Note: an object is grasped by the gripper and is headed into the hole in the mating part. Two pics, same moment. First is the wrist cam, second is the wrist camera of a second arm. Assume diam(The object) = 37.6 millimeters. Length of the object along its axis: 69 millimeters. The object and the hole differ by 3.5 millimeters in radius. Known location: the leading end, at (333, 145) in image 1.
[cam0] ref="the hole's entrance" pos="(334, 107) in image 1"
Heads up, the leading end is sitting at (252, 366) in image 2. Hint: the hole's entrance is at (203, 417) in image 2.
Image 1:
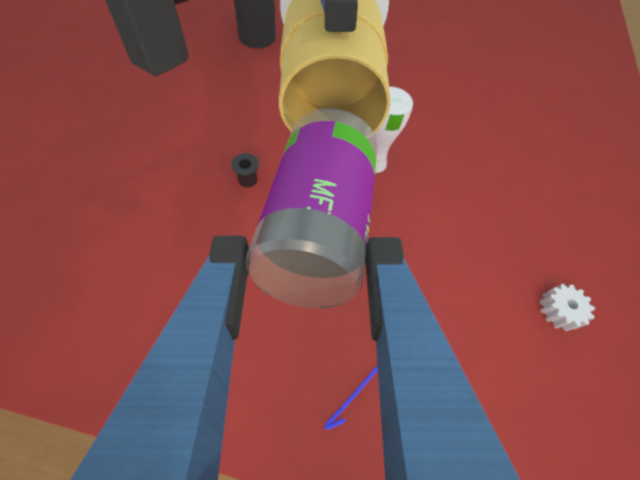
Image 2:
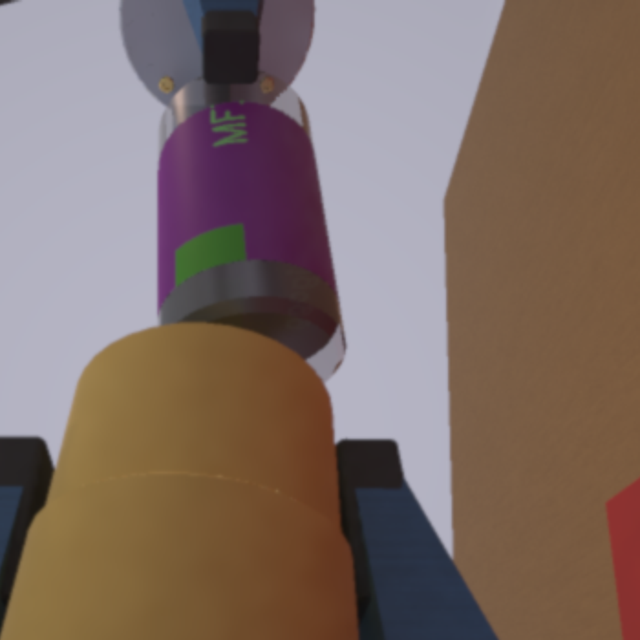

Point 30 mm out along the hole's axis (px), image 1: (335, 158)
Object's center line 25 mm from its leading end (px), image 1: (324, 185)
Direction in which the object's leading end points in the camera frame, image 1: [0.17, -0.78, 0.61]
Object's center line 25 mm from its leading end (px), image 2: (244, 271)
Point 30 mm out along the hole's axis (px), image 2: (213, 309)
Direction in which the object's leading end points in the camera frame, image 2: [0.04, 0.88, -0.48]
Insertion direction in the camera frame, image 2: [-0.06, 0.79, -0.61]
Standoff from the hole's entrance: 13.5 mm
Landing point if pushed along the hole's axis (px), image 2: (250, 419)
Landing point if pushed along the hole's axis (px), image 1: (333, 124)
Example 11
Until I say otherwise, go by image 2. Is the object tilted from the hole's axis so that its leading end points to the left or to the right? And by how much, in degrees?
Right, 6°
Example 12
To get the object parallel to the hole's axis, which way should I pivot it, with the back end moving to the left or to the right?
Right
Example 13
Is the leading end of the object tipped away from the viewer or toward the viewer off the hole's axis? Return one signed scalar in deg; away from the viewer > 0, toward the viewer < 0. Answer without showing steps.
9
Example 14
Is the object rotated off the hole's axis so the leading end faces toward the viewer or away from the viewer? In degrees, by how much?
Away, 9°
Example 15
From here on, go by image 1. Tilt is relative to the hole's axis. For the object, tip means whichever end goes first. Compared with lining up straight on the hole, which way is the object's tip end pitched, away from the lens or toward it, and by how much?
Away from the lens, 6°
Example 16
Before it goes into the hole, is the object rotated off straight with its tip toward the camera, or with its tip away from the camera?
It's rotated with its tip away from the camera.
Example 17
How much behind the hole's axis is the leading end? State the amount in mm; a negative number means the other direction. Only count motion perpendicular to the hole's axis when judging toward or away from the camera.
8.7
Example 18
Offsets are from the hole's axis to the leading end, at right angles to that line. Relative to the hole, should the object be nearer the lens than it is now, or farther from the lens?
Nearer
